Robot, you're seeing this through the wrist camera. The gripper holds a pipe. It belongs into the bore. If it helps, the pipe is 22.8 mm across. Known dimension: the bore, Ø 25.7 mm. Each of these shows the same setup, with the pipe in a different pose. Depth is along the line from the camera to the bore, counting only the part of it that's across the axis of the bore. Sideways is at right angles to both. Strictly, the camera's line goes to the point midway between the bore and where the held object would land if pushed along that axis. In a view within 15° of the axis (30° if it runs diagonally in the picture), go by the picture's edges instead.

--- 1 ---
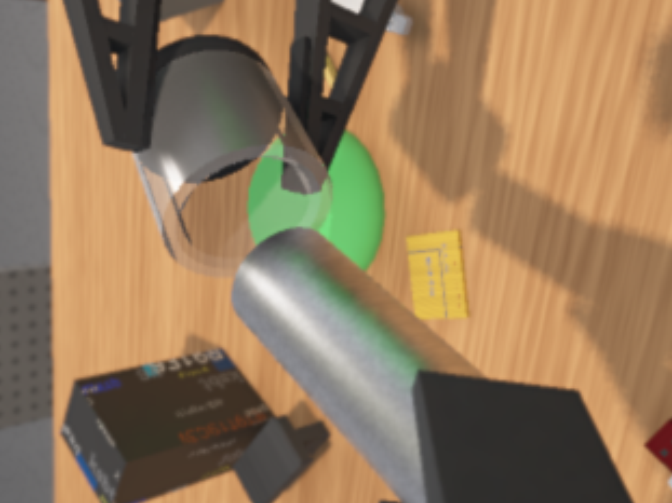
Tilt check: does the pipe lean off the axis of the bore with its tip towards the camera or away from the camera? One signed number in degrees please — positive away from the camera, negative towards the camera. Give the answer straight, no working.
+9
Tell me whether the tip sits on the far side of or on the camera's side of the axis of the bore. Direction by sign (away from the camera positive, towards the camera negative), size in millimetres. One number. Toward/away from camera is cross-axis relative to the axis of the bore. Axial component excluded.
+8.6
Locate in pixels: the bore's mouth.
(250, 216)
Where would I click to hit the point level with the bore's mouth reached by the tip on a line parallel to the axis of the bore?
(266, 241)

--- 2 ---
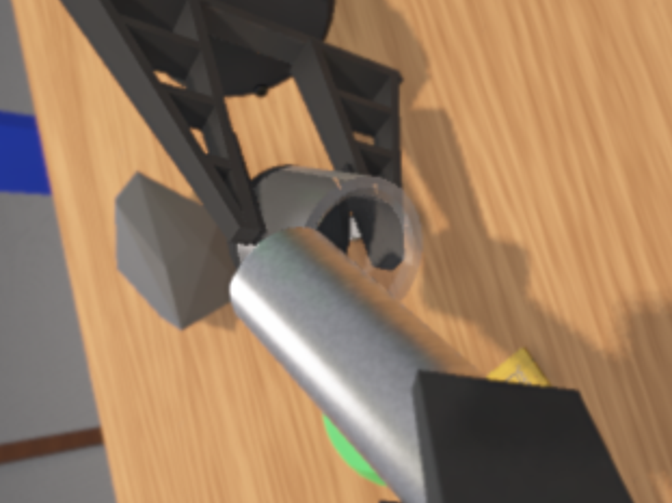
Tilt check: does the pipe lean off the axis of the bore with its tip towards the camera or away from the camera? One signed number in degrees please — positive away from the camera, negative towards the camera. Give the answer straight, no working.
-11
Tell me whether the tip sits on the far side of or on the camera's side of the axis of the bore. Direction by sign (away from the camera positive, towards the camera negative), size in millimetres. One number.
-23.9
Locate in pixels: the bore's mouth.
(363, 253)
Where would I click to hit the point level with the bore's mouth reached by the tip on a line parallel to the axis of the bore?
(259, 269)

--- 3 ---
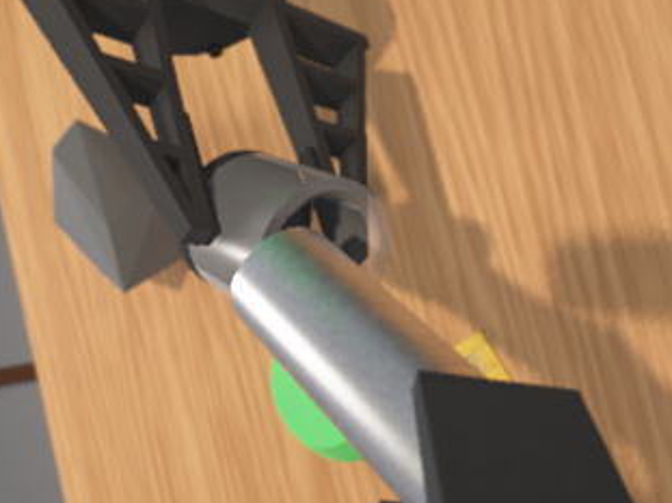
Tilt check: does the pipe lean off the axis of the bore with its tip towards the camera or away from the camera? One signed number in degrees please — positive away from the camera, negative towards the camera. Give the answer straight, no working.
-7
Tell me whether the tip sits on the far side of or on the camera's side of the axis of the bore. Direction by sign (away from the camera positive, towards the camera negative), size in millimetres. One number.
-10.3
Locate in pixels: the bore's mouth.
(326, 260)
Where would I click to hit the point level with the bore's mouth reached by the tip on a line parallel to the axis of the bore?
(274, 274)

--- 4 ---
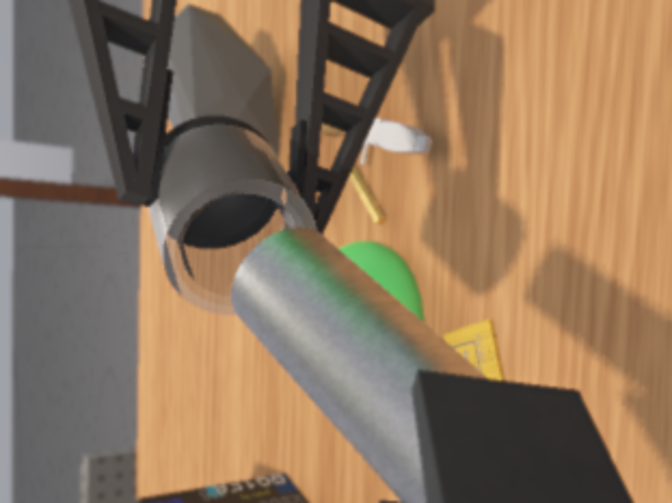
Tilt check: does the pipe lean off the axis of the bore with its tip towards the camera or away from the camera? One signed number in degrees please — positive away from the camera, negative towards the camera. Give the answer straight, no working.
-8
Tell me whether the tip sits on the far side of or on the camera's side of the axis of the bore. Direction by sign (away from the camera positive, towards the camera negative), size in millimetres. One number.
-3.3
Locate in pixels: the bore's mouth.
(242, 250)
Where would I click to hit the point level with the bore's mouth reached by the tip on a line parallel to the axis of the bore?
(259, 229)

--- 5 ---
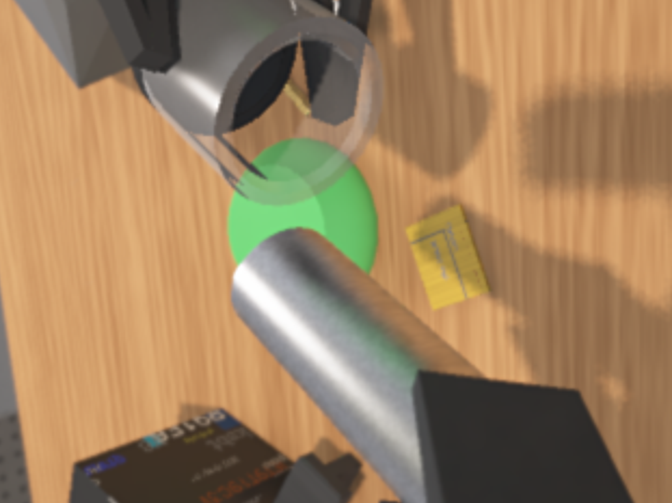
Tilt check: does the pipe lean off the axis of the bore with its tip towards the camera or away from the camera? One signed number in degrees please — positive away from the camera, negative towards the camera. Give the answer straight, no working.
+2
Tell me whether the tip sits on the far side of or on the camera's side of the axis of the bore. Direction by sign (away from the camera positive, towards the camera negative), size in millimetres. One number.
+20.7
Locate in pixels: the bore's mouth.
(303, 118)
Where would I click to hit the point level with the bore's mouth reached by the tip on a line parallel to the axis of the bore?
(274, 269)
